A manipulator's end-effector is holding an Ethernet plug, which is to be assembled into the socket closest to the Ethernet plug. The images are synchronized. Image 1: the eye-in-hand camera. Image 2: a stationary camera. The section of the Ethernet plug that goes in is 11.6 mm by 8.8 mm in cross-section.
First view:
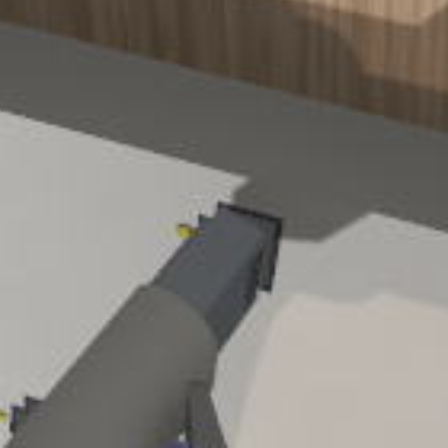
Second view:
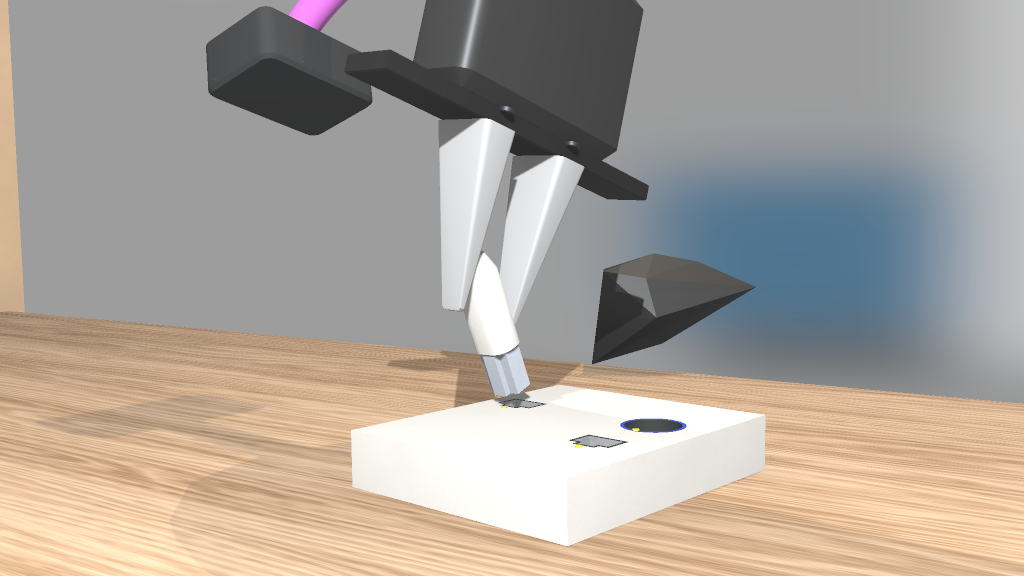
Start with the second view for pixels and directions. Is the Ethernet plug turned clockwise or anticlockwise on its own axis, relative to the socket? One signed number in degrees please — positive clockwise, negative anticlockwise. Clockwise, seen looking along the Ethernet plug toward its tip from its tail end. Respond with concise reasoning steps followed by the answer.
Across its tip, its midline runs from [502, 395] to [519, 381]
Matched to the socket, that would run from [502, 394] to [519, 381]
So it's rolled about 2° anticlockwise
Answer: -2
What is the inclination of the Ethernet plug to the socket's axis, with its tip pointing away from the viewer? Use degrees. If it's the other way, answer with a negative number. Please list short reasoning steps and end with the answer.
If it were straight, the Ethernet plug would be seen about 80° from end-on
It's seen about 66° from end-on
Its tail end leans 80 - 66 = 14° toward the viewer, so its tip points away from the viewer
Answer: 14
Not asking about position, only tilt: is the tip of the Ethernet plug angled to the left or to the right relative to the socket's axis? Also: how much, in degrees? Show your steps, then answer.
Tip at [511, 388]
30 mm back along its center line: [485, 306]
If it were straight, that would be at [509, 297]
The difference has a component of 24.1 px to the left
At about 3.1 px/mm, that's 24.1 / 3.1 = 7.8 mm
Its tail end leans asin(7.8 / 30) = 15° that way, so its tip points to the right
Answer: right, 15 degrees
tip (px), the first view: [240, 251]
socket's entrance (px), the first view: [244, 247]
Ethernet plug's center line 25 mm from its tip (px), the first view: [126, 401]
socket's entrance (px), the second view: [522, 403]
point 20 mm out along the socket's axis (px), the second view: [521, 342]
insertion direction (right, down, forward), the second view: [0.01, 1.00, 0.09]
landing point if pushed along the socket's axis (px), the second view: [511, 401]
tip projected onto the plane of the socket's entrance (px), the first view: [245, 223]
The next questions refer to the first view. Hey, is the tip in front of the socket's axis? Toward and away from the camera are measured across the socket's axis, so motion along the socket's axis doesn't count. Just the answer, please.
yes
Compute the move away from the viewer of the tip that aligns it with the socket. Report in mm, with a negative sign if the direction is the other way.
4.5
